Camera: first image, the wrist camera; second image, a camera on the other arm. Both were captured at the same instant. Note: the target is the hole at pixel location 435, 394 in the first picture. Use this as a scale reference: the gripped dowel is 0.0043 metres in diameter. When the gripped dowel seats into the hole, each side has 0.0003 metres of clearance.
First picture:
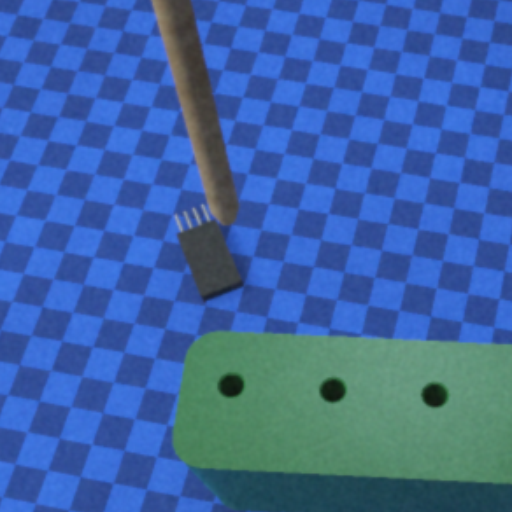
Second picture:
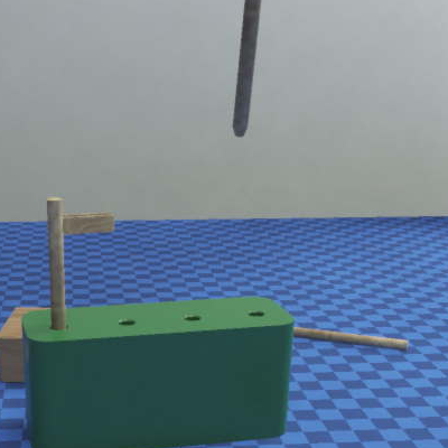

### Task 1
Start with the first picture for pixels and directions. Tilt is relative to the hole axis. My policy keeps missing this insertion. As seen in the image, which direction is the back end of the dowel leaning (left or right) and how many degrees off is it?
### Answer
Right, 4 degrees
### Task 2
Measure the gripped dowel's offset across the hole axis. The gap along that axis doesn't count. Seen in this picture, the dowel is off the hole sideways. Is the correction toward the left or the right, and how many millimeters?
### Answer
Toward the right, 28.6 mm
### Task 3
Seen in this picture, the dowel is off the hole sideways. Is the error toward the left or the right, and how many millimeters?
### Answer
Toward the left, 28.6 mm
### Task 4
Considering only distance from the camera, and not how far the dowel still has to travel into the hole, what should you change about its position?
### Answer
Move it closer to the camera
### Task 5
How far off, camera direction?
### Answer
14.4 mm too far from the camera.
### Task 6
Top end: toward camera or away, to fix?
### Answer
toward
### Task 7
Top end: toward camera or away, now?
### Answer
away
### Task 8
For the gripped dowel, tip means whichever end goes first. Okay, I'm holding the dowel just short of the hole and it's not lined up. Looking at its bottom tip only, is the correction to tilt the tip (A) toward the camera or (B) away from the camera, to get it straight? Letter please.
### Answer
B
